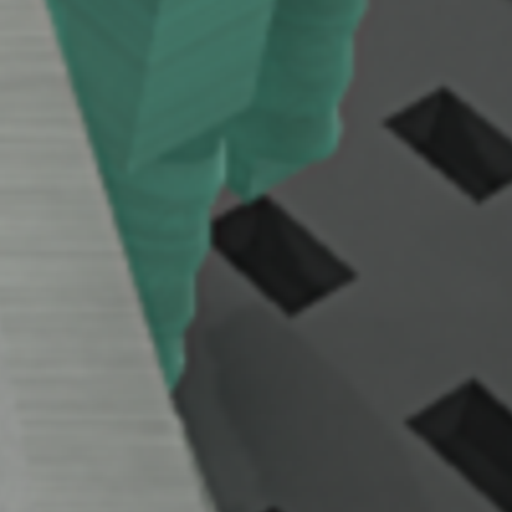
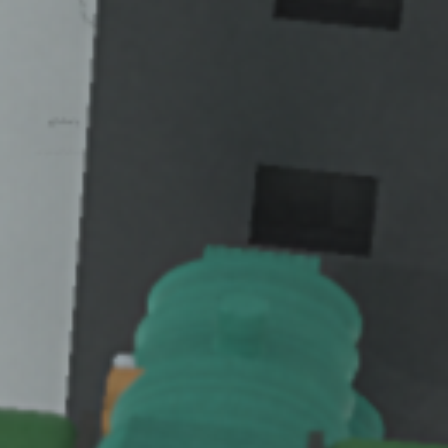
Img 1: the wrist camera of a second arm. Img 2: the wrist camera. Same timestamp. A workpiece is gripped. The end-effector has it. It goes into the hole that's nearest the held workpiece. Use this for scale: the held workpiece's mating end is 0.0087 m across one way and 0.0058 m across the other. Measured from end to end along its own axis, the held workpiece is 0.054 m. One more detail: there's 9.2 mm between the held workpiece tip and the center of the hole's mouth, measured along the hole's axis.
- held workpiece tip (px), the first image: (231, 151)
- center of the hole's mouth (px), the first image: (276, 253)
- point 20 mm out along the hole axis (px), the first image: (323, 57)
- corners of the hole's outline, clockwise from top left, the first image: (193, 230), (262, 190), (360, 276), (289, 319)
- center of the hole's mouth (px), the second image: (313, 211)
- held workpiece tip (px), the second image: (260, 284)
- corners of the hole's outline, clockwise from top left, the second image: (256, 163), (380, 177), (370, 257), (248, 244)
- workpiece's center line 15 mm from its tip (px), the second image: (242, 368)
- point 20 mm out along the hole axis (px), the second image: (308, 312)
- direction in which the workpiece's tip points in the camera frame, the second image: [0.14, -0.33, 0.93]
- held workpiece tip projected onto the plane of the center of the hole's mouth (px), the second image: (265, 239)
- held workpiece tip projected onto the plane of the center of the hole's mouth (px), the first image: (211, 238)

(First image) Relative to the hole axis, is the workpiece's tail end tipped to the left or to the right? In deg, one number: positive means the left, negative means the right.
2
